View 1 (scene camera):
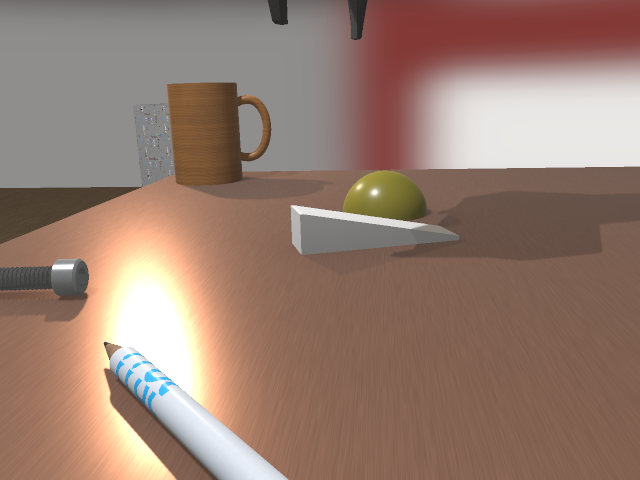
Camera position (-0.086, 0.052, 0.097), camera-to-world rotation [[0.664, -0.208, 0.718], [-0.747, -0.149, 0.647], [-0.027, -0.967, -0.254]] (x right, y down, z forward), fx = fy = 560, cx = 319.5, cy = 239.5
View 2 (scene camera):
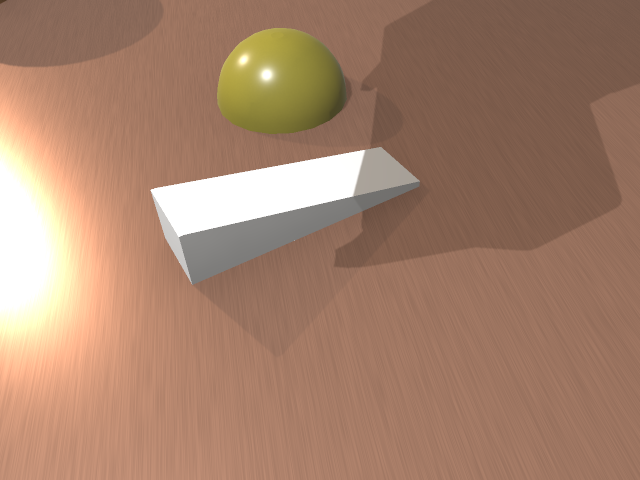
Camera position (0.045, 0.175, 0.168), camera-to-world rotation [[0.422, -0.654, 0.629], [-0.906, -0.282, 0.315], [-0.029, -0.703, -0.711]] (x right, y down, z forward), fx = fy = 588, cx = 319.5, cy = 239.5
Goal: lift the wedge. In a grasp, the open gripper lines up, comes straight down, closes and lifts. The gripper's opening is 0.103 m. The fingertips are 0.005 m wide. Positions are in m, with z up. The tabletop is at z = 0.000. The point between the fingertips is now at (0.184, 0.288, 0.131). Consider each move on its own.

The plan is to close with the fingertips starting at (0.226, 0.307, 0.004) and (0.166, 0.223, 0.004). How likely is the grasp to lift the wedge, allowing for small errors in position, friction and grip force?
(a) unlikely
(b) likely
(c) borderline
b

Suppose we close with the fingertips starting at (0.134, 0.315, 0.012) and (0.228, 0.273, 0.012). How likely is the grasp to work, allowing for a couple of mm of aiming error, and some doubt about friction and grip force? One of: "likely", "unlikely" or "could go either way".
unlikely

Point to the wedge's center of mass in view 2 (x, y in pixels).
(265, 207)

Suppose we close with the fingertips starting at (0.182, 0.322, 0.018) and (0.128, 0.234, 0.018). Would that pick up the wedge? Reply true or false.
true

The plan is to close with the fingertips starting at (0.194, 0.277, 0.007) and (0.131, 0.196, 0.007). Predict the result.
A finger hits the wedge on the way in.

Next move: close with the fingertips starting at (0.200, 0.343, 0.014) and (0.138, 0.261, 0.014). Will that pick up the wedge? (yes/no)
yes

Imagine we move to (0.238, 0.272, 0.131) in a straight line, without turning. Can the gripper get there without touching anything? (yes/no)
yes

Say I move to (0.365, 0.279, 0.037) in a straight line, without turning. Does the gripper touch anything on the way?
No.

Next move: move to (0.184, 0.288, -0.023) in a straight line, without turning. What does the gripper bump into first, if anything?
The table

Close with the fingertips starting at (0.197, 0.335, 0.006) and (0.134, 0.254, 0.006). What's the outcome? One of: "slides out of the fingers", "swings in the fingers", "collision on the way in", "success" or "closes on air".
success

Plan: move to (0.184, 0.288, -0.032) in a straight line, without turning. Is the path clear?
No.

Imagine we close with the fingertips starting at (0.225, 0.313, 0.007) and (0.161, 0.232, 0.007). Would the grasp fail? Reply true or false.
false

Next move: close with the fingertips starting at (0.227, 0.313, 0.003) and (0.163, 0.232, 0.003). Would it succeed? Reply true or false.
true

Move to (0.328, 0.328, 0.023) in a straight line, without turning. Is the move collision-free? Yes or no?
No
